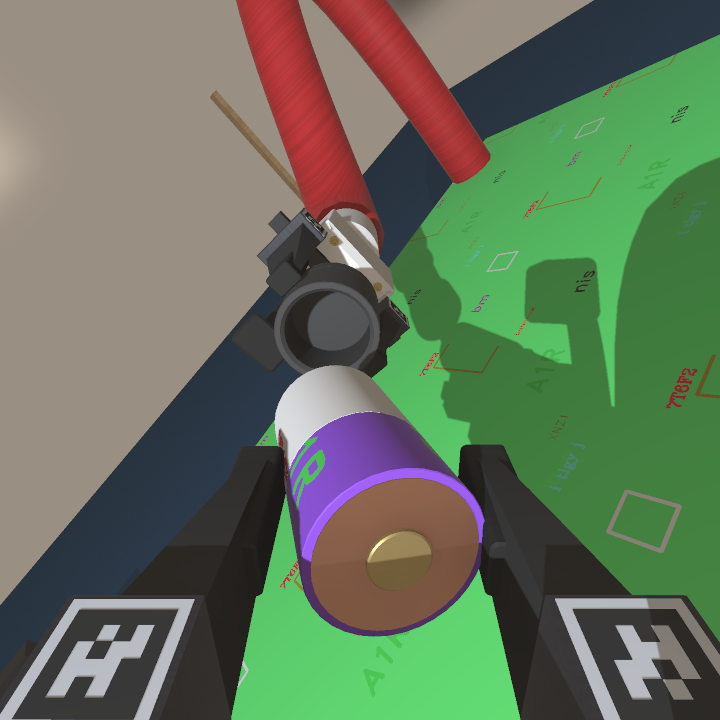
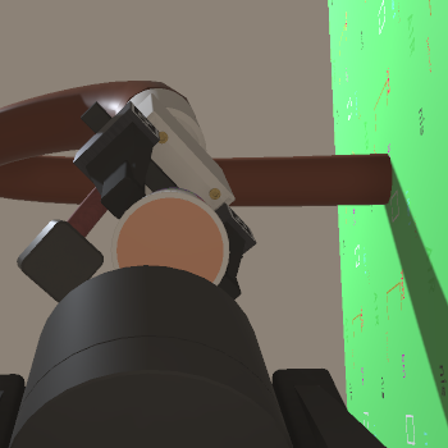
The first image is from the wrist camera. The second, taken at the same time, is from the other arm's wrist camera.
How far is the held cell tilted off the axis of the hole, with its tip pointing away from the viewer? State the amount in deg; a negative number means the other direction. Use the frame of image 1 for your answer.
11
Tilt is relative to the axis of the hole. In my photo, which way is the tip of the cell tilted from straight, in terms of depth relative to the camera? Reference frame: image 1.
Away from the camera
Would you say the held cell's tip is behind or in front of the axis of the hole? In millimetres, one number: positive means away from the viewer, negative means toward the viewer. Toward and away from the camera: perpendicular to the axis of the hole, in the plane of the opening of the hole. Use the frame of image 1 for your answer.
2.8
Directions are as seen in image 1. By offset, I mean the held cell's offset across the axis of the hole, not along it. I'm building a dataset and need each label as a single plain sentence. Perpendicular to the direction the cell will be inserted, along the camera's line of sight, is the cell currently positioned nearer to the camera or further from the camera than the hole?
It is positioned further from the camera.
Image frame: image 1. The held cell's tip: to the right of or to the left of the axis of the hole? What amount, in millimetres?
Right, 6.6 mm
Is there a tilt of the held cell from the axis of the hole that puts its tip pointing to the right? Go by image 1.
No
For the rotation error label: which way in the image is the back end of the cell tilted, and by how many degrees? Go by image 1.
Right, 13°
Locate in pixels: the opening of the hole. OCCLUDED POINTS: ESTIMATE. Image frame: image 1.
(327, 333)
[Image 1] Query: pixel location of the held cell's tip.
(332, 419)
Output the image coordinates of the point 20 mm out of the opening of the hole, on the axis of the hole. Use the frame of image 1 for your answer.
(322, 354)
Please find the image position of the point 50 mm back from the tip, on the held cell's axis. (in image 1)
(380, 519)
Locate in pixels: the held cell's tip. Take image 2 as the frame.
(169, 251)
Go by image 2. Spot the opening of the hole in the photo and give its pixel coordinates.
(147, 364)
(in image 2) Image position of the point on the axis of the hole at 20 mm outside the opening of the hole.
(146, 313)
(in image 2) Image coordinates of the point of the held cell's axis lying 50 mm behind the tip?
(172, 234)
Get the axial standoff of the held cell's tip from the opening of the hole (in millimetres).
57.6 mm
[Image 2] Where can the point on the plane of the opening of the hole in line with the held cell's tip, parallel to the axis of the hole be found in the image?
(183, 371)
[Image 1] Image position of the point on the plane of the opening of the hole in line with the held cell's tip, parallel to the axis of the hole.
(342, 343)
